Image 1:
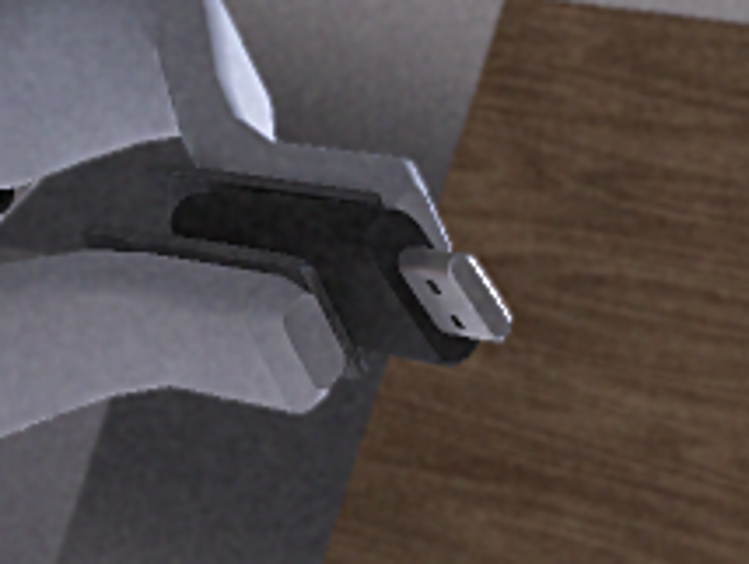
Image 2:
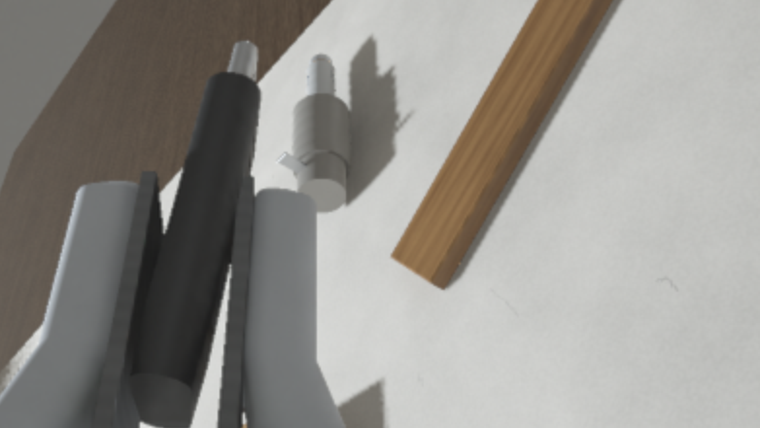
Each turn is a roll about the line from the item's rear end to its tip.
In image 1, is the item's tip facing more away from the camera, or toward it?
Toward
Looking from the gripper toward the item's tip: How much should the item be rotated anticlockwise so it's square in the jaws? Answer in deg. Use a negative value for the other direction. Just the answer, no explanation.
4
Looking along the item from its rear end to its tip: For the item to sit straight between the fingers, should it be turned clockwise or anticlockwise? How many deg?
4 deg anticlockwise
